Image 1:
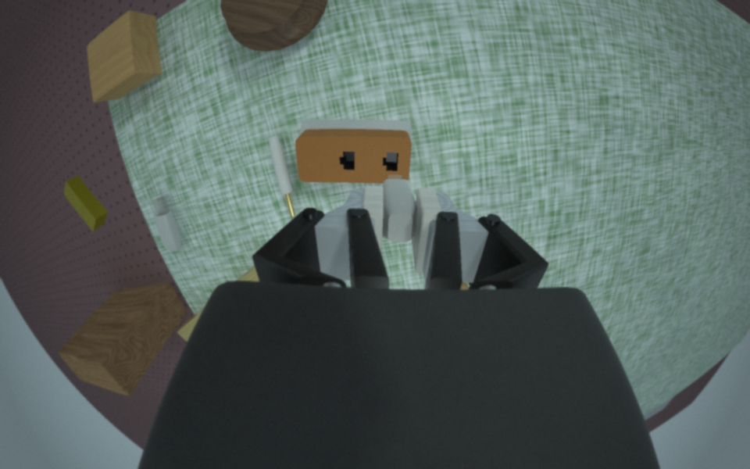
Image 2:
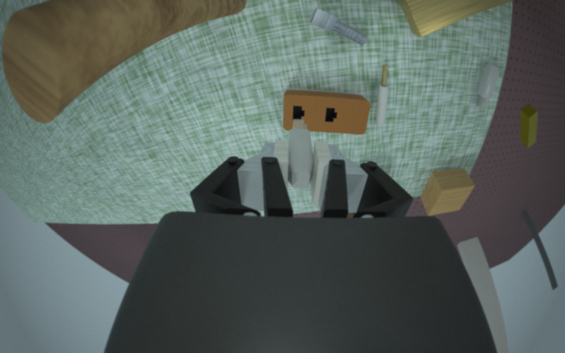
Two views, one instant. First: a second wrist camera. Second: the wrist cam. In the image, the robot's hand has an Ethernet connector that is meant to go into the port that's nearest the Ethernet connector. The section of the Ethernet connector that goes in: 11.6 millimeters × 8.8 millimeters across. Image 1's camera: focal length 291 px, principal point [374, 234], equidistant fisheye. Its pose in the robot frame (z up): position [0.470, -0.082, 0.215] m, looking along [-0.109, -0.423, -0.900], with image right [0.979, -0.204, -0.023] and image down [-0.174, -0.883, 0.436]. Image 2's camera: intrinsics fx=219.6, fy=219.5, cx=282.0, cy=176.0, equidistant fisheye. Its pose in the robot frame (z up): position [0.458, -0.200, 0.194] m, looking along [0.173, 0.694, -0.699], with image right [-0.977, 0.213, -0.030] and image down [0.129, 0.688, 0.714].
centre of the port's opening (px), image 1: [392, 161]
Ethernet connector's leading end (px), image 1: [394, 185]
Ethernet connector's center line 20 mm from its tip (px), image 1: [396, 199]
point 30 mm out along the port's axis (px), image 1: [393, 183]
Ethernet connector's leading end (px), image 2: [298, 126]
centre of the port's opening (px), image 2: [297, 113]
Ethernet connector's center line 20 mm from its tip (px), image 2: [299, 144]
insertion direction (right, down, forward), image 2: [0.03, -0.58, 0.81]
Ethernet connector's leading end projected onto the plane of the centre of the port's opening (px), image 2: [296, 111]
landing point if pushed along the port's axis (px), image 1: [392, 163]

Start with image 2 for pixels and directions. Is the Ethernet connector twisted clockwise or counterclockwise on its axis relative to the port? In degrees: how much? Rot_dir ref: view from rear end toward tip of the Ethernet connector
0°

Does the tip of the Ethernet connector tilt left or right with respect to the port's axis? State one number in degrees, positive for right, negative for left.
1

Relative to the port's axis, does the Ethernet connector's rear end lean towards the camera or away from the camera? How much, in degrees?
8° away

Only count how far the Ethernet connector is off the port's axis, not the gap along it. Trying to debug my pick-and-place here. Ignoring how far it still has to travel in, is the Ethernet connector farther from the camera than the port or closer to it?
Closer

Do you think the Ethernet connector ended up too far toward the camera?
Yes
